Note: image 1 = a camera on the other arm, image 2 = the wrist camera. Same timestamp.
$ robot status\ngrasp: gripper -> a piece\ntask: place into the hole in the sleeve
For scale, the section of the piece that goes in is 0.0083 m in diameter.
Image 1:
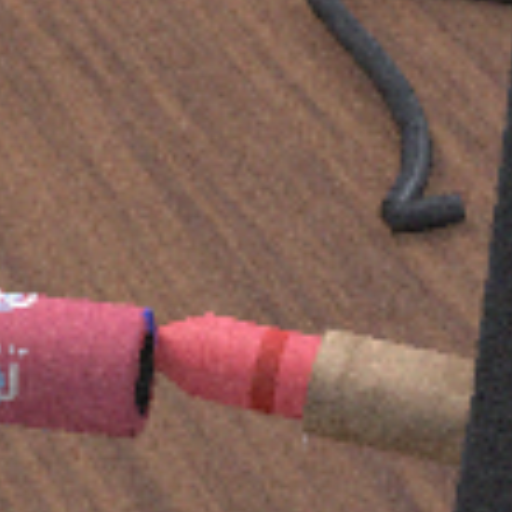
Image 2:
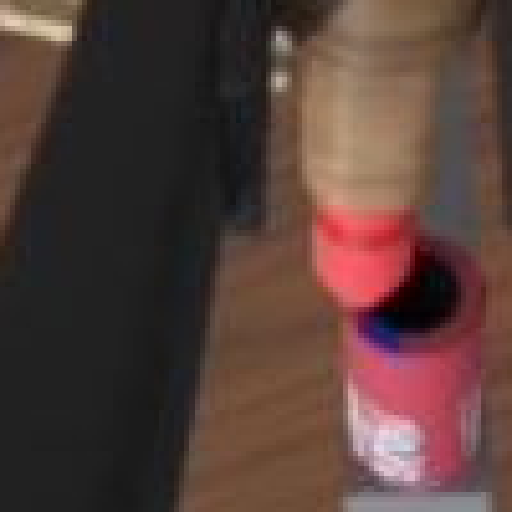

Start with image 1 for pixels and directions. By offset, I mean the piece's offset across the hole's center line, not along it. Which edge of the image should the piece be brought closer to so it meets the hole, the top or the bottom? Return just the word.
bottom
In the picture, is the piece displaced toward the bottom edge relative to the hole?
No
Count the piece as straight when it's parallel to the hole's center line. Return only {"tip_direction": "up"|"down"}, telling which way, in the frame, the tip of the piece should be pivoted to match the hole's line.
{"tip_direction": "down"}
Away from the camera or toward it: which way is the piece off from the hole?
away
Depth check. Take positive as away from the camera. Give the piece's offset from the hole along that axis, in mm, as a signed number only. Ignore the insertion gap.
+3.8
